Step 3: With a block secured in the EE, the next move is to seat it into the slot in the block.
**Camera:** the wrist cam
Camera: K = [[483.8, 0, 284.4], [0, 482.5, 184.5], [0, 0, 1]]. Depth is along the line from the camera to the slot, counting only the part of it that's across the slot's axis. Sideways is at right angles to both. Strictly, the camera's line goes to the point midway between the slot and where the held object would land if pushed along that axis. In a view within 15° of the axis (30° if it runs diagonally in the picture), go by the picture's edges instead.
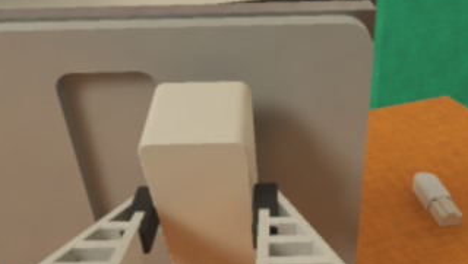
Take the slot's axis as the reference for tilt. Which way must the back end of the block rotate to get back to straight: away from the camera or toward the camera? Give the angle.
Toward the camera, 11°

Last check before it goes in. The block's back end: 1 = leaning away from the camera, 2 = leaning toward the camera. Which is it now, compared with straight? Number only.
1

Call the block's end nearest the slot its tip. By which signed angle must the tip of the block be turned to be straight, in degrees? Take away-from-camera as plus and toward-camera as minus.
+11°

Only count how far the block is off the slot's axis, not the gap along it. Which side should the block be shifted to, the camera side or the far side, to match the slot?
The far side, 13.7 mm.

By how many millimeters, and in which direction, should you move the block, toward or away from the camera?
13.7 mm away from the camera

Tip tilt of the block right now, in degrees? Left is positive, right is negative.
+5°

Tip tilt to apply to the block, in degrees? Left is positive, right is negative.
-5°

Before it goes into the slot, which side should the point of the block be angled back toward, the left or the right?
It should be angled back toward the right.

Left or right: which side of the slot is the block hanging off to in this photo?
right
